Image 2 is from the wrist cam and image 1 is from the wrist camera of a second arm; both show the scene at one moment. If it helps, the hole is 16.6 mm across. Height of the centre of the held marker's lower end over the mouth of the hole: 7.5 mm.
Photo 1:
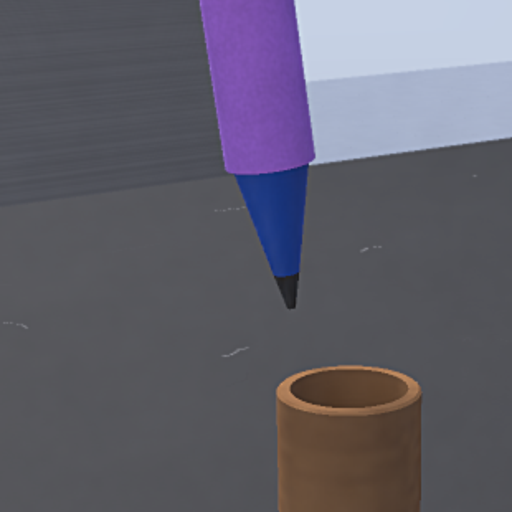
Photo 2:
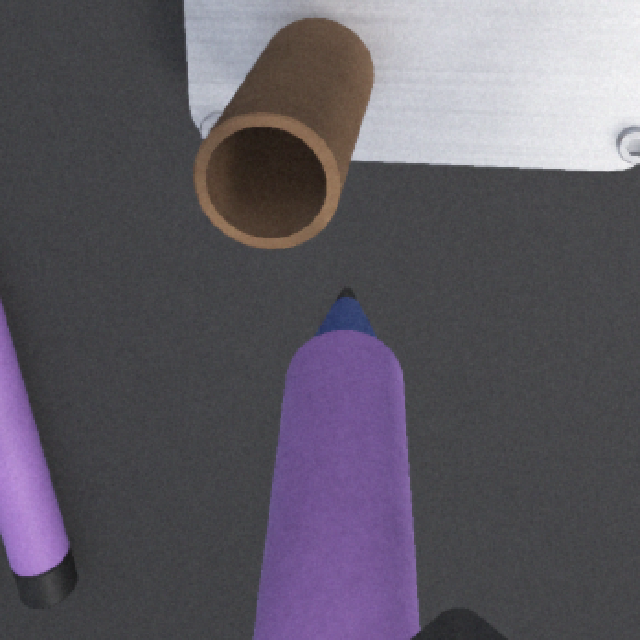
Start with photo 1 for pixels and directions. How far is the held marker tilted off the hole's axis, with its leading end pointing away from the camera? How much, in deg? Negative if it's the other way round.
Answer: +1
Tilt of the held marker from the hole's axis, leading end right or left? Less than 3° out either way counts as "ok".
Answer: Right
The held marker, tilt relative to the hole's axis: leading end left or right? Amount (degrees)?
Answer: Right, 7°
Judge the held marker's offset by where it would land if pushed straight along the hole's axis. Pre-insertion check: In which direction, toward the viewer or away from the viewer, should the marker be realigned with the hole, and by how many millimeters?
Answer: Toward the viewer, 14 mm
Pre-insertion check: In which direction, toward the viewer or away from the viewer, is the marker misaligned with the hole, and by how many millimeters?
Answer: Away from the viewer, 14 mm
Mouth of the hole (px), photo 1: x=349, y=387
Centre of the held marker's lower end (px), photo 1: x=291, y=307
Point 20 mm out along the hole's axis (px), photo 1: x=348, y=248
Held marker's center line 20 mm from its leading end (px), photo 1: x=272, y=175
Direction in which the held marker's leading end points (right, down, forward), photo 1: [0.13, 0.95, 0.30]
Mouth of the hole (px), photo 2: x=265, y=183
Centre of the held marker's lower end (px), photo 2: x=347, y=291
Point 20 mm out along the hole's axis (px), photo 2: x=232, y=254
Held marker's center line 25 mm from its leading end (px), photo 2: x=344, y=398
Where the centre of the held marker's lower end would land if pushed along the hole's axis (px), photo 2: x=353, y=263
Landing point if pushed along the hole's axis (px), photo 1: x=292, y=356
